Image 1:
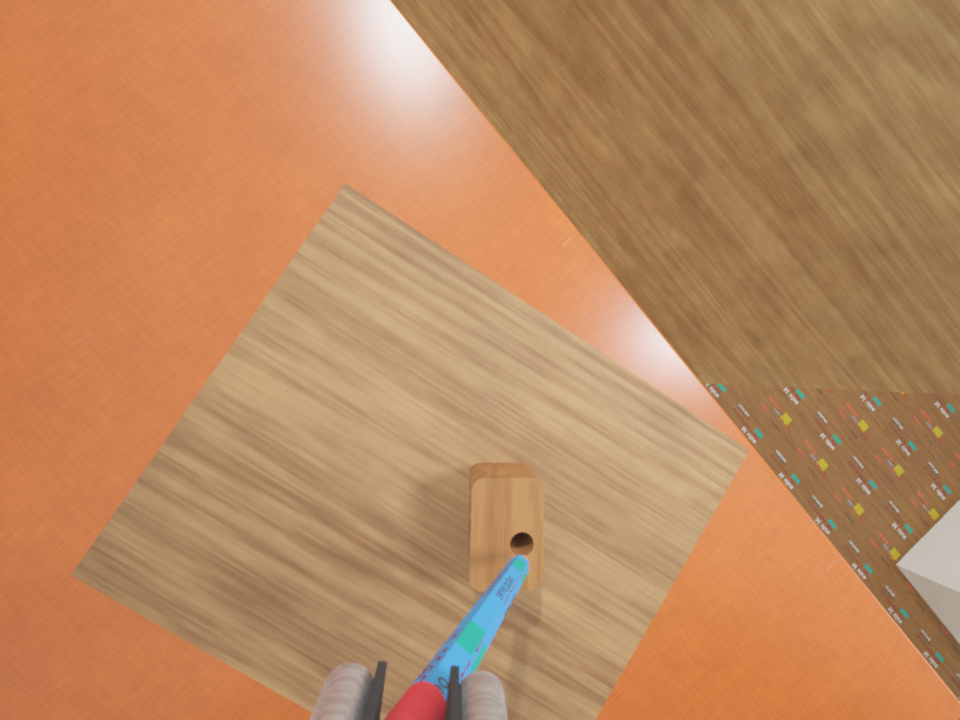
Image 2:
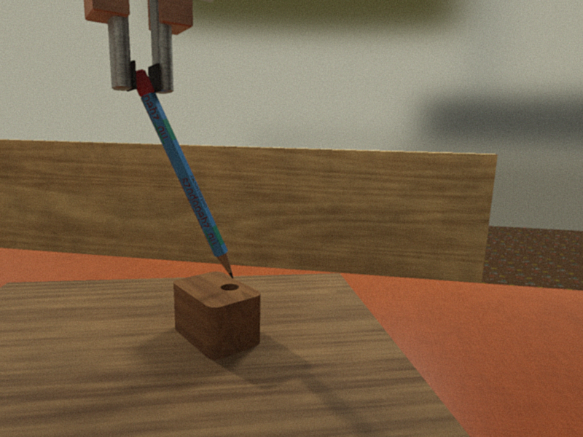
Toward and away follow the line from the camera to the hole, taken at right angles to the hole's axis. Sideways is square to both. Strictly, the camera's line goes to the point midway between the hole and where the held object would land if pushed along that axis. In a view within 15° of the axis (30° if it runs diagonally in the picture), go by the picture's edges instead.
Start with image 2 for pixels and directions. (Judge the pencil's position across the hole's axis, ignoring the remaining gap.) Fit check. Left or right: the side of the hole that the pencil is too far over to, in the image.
Right
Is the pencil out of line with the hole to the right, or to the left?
right
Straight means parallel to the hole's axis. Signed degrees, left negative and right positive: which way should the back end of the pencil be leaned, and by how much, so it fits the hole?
+23.2°
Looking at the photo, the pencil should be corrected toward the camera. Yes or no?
No
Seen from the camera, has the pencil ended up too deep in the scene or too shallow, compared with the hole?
Too shallow
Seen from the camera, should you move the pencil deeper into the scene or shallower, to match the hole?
Deeper
